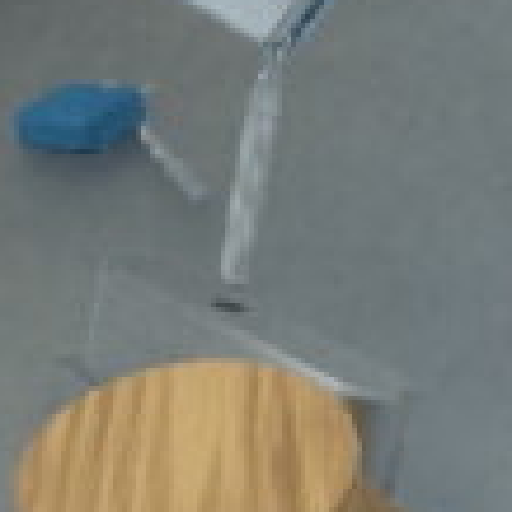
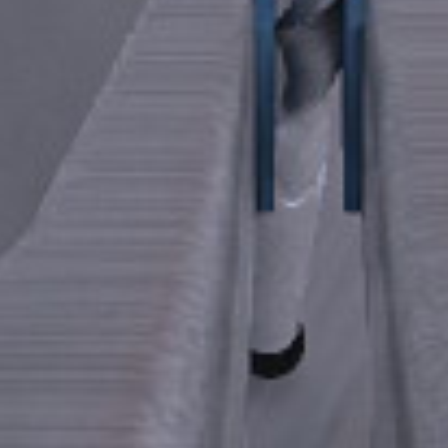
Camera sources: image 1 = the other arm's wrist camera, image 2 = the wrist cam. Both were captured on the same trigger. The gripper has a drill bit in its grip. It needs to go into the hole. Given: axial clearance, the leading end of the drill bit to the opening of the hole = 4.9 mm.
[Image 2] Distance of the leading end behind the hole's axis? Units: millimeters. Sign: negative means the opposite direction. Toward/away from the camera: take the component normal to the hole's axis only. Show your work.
Image 2: leading end at (267, 323), hole at (270, 341)
Image 1: leading end at (233, 282), hole at (229, 306)
Let g be the gap along the axis, d the offset away from image 2's camera, and s the offset to the right in image 2
s ≈ -0.3 mm
In image 2 it looks 1.5 mm out along the axis: 0.38 g + 0.93 d = 1.5
In image 1 it looks 4.8 mm out along the axis: 0.97 g - 0.07 d - 0.24 s = 4.8
Solving: g = 4.8 mm, d = -0.4 mm
Final answer: -0.4
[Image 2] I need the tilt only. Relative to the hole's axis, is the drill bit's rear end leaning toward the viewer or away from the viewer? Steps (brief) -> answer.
If it were straight, the drill bit would be seen about 23° from end-on
It's seen about 21° from end-on
Its rear end leans 23 - 21 = 2° toward the viewer, so its leading end points away from the viewer
Final answer: Toward
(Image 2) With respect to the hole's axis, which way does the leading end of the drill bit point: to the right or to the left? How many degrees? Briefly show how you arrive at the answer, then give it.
Leading end at (267, 323)
50 mm back along its center line: (303, 73)
If it were straight, that would be at (268, 56)
The difference has a component of 34.2 px to the right
At about 12.42 px/mm, that's 34.2 / 12.42 = 2.8 mm
Its rear end leans asin(2.8 / 50) = 3° that way, so its leading end points to the left
Final answer: 3° left
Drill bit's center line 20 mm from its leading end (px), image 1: (250, 183)
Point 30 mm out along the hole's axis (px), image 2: (271, 200)
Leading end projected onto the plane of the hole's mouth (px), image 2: (267, 344)
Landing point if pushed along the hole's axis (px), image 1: (228, 305)
